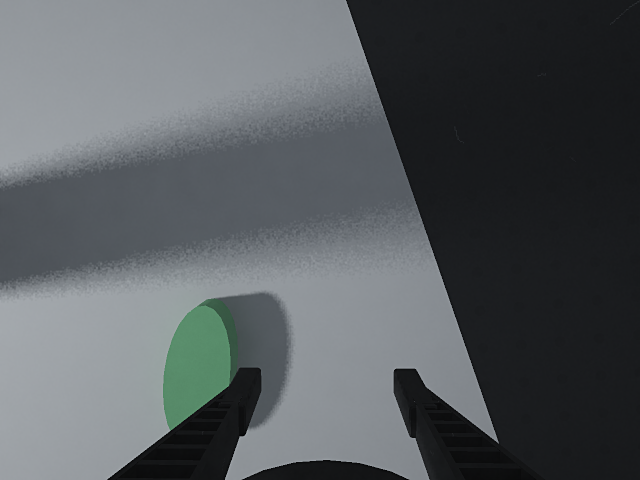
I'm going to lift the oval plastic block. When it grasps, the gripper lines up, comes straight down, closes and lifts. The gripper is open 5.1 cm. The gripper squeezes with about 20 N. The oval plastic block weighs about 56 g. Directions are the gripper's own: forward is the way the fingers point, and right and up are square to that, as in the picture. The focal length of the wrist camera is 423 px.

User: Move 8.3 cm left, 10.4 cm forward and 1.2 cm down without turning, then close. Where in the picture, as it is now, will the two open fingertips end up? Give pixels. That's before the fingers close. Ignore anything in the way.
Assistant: (156, 332) and (236, 332)

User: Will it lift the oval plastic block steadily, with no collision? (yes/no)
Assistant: yes

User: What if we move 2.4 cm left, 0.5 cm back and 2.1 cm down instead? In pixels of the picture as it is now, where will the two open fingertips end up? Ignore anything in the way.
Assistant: (196, 440) and (330, 441)

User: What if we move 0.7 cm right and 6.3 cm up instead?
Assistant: (277, 216) and (413, 216)

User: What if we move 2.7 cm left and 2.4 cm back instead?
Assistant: (169, 408) and (322, 409)

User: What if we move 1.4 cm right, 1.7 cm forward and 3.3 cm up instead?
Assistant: (300, 286) and (422, 287)

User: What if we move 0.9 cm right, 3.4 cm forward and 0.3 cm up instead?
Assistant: (292, 344) and (402, 344)

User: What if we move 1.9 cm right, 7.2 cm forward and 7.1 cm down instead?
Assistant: (314, 450) and (404, 451)

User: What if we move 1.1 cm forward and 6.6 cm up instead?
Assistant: (264, 208) and (391, 208)

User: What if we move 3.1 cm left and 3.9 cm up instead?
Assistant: (179, 280) and (312, 280)
